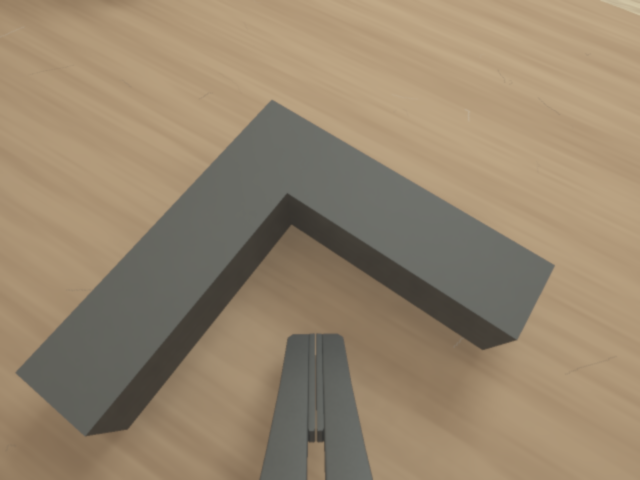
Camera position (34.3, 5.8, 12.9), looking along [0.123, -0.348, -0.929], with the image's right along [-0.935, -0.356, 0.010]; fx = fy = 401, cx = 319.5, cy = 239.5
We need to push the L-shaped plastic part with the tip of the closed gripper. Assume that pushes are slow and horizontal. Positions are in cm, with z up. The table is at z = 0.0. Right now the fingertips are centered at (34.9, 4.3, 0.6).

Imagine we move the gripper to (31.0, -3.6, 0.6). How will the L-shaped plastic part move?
It slides, and turns counterclockwise by about 40° (seen from above).

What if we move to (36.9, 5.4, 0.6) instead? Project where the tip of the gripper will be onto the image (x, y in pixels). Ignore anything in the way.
(241, 351)

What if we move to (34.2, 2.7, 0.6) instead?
(355, 301)
